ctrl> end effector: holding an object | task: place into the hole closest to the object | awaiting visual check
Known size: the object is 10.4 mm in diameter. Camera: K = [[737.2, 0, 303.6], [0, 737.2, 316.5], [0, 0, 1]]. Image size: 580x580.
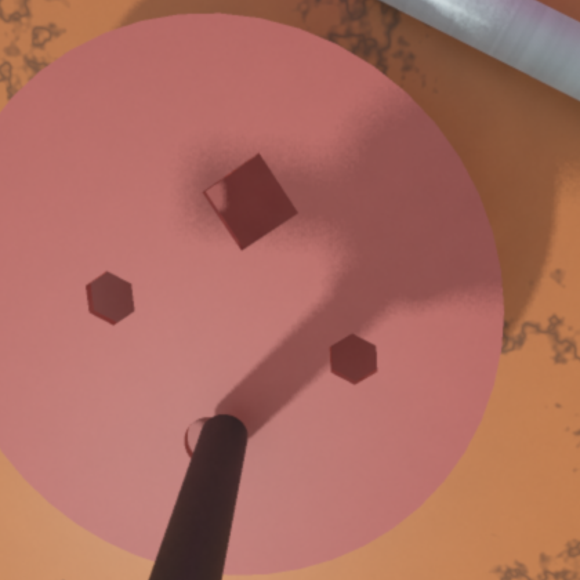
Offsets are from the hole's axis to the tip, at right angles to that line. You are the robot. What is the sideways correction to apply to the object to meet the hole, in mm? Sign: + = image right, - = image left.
-4.1 mm
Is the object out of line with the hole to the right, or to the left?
right
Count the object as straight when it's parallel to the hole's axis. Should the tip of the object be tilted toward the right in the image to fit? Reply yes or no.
yes
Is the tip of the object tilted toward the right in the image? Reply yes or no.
no
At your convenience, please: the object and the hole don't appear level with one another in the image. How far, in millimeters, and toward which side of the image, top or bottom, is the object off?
Toward the top, 3.9 mm
